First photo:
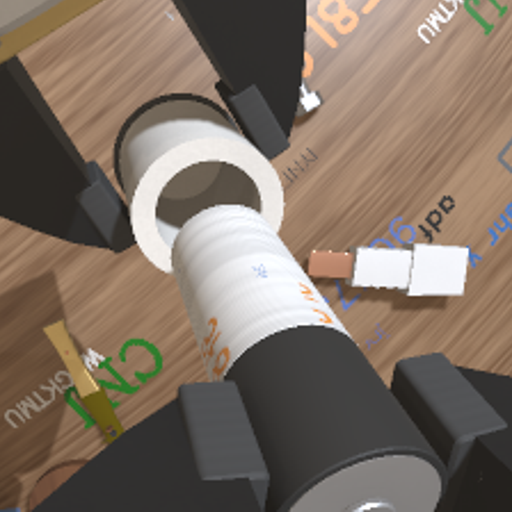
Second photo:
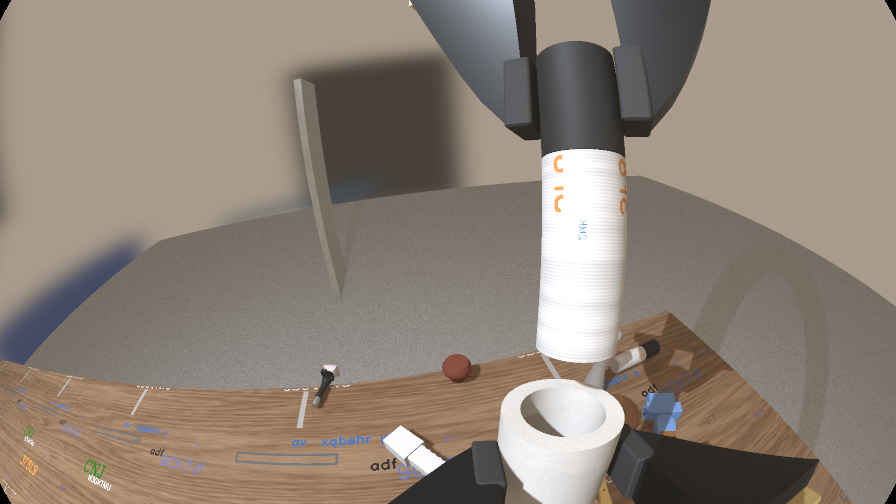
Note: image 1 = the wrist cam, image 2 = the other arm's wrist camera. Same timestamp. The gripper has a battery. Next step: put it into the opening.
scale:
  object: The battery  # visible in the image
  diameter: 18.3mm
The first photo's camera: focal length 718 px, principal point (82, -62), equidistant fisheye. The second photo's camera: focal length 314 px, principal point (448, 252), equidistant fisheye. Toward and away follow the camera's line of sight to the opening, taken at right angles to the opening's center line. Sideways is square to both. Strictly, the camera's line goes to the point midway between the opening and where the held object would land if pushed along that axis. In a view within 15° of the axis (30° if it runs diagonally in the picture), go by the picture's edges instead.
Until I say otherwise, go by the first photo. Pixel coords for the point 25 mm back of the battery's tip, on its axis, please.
(260, 324)
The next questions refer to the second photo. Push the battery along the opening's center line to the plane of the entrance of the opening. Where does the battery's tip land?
(566, 404)
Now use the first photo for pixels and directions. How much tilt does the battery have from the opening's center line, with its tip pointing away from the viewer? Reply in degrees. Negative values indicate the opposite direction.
-4
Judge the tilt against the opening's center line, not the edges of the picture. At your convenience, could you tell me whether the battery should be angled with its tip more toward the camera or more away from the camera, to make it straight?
Away
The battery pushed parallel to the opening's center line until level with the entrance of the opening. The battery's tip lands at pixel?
(208, 222)
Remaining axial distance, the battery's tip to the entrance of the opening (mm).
15 mm
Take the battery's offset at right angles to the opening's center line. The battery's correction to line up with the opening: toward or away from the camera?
Toward
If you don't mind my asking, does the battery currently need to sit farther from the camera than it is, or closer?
closer
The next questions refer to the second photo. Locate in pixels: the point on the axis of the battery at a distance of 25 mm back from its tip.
(584, 233)
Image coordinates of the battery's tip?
(575, 348)
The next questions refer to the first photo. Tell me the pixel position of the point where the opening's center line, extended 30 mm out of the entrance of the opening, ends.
(243, 273)
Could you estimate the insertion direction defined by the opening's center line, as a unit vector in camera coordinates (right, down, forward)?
[0.00, 0.05, 1.00]
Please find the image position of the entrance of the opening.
(209, 211)
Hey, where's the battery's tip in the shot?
(223, 251)
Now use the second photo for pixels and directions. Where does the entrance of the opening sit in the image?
(563, 409)
